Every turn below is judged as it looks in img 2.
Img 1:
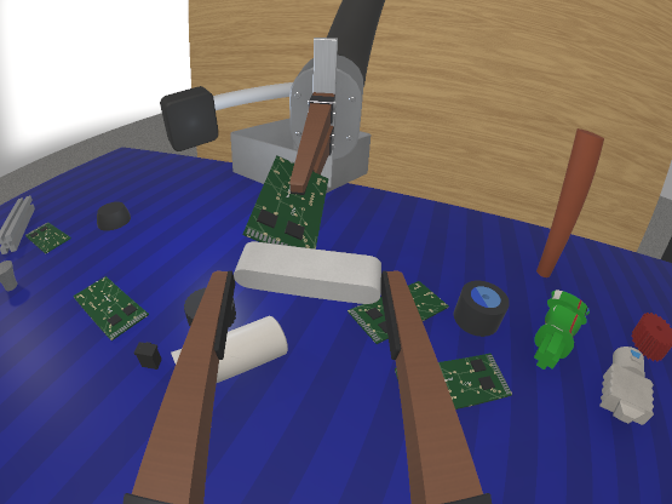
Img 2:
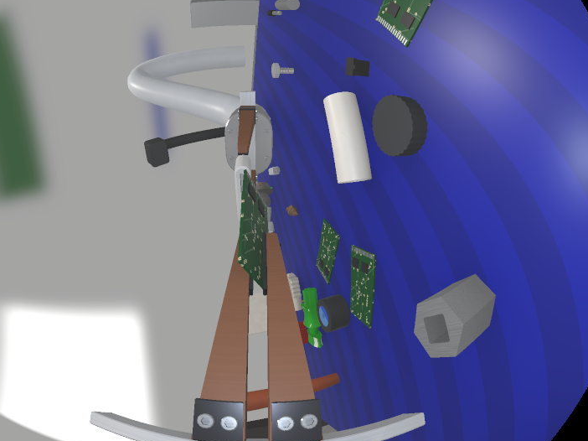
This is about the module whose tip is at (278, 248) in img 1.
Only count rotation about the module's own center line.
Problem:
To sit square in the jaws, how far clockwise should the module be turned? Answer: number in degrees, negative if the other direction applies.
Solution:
24
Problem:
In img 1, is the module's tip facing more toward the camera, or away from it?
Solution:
Toward
